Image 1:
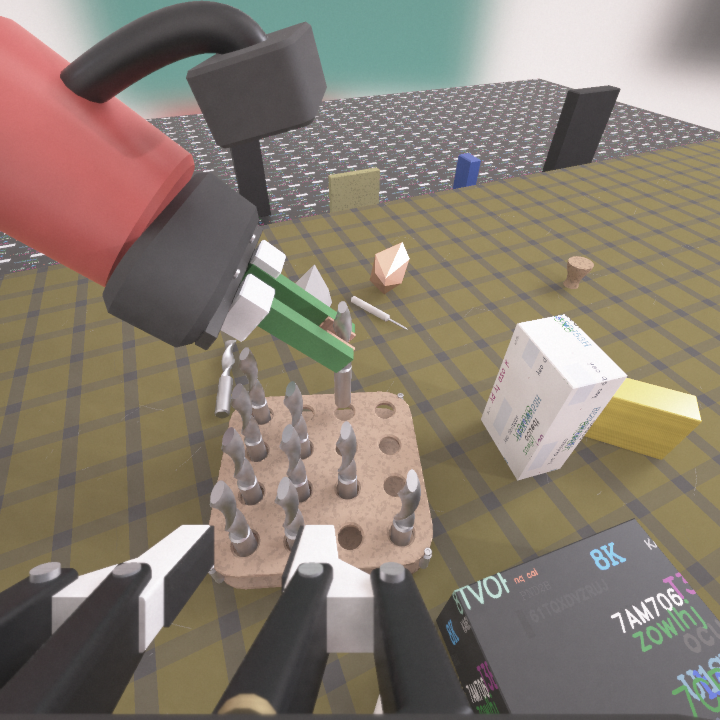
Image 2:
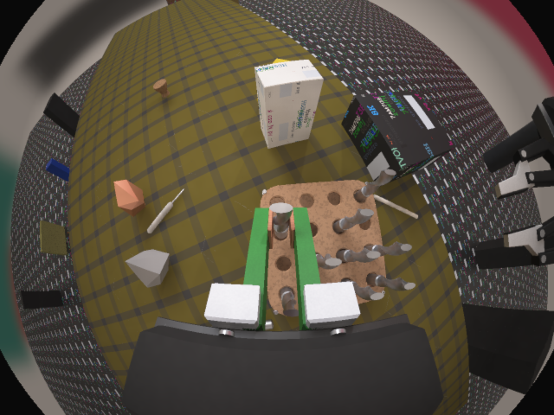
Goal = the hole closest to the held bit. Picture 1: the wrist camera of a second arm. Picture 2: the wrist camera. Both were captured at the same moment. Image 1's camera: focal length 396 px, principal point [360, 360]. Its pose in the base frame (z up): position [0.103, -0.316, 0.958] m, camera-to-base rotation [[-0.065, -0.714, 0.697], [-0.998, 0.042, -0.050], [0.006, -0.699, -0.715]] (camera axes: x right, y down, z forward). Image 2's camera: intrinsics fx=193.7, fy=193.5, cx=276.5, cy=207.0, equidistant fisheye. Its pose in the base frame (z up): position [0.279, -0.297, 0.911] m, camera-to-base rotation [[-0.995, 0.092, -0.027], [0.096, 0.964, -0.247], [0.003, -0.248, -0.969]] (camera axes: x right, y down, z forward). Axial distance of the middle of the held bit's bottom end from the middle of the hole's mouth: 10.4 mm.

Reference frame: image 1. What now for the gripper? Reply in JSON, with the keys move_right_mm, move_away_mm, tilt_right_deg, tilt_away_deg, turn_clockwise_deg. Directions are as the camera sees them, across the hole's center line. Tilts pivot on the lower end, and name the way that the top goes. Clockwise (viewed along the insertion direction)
{"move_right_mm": 0.7, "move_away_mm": 0.4, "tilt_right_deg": -1, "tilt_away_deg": -1, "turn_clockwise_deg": 0}
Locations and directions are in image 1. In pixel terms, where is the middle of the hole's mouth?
[344, 411]
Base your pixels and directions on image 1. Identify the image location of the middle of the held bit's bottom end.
[342, 402]
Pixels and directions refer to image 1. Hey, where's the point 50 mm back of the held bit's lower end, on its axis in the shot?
[342, 349]
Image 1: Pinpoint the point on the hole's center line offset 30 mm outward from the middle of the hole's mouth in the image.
[343, 383]
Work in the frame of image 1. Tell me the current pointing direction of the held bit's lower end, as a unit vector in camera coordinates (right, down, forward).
[-0.03, 0.72, 0.70]
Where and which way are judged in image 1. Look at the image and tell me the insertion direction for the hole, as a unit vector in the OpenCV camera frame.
[-0.01, 0.70, 0.72]
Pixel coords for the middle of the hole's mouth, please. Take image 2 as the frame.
[280, 233]
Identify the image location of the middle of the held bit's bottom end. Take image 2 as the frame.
[281, 232]
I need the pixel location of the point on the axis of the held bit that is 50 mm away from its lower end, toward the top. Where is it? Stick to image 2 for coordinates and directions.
[281, 221]
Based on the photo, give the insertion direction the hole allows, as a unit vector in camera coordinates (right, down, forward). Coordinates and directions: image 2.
[0.00, 0.25, 0.97]
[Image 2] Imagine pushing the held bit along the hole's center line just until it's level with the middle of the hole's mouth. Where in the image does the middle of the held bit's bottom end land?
[281, 233]
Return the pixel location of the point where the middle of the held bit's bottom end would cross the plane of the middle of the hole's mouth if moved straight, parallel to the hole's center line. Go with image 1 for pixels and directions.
[343, 412]
